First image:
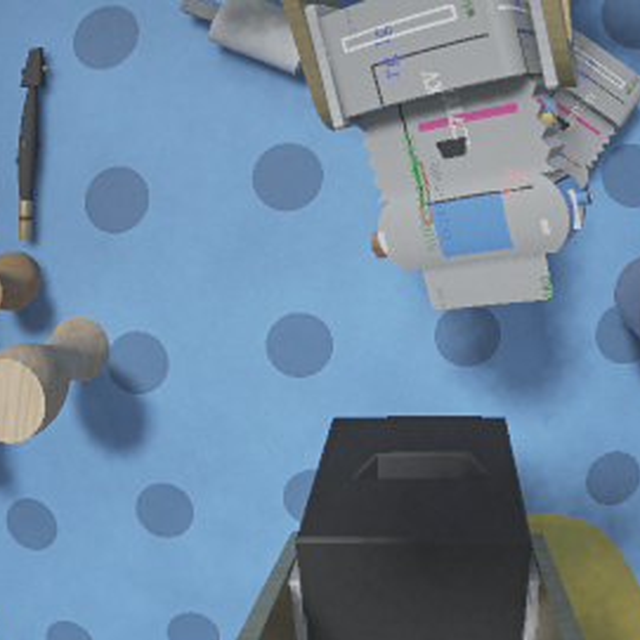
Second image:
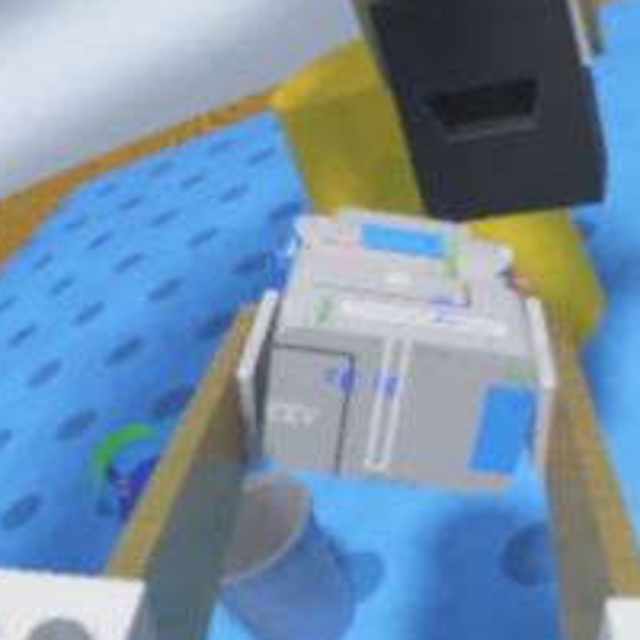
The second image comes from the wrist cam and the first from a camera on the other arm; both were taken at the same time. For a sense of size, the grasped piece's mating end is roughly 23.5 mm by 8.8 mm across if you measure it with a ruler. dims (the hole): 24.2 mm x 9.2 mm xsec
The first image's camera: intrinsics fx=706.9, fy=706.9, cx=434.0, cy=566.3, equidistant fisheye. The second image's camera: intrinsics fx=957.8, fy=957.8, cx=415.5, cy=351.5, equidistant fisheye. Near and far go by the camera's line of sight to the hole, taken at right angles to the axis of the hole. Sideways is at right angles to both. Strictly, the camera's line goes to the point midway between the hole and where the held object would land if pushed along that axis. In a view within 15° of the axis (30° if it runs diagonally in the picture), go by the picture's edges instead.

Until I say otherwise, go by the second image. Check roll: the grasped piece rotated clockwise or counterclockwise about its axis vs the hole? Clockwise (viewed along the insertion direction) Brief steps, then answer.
Across its tip, its midline runs from (337, 228) to (458, 246)
Matched to the hole, that would run from (339, 251) to (458, 222)
So it's rolled about 24° clockwise
=> Clockwise
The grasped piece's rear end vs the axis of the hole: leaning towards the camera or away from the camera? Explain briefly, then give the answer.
Tip at (398, 237)
50 mm back along its center line: (398, 383)
If it were straight, that would be at (313, 394)
The difference has a component of 42.4 px towards the camera
At about 5.97 px/mm, that's 42.4 / 5.97 = 7.1 mm
Its rear end leans asin(7.1 / 50) = 8° that way, so its tip points away from the camera
=> Towards
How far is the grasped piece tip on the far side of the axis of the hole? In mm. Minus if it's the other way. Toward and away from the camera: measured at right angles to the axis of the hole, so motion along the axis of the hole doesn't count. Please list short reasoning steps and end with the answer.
The second image: tip at (398, 237), hole at (483, 110)
The first image: tip at (498, 297), hole at (422, 465)
Let g be the gap along the axis, d the offset away from the second image's camera, and s the offset to the right in the second image
s ≈ -2.9 mm
In the second image it looks 26.9 mm out along the axis: 0.33 g + 0.94 d + 0.02 s = 26.9
In the first image it looks 31.1 mm out along the axis: 0.89 g + 0.35 d + 0.3 s = 31.1
Solving: g = 28.6 mm, d = 18.6 mm
=> 18.6
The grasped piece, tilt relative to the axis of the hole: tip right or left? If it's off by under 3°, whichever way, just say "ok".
Left
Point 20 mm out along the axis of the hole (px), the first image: (421, 362)
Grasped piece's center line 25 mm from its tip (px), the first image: (468, 167)
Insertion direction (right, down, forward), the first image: [0.00, 0.81, 0.58]
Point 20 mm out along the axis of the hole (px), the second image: (467, 143)
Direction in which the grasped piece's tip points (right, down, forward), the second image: [-0.02, -0.49, 0.87]
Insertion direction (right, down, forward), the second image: [0.21, -0.52, 0.83]
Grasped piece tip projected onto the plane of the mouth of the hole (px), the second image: (430, 178)
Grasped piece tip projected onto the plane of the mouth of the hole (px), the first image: (493, 437)
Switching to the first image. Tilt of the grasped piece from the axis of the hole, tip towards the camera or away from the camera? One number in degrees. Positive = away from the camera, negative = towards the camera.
0
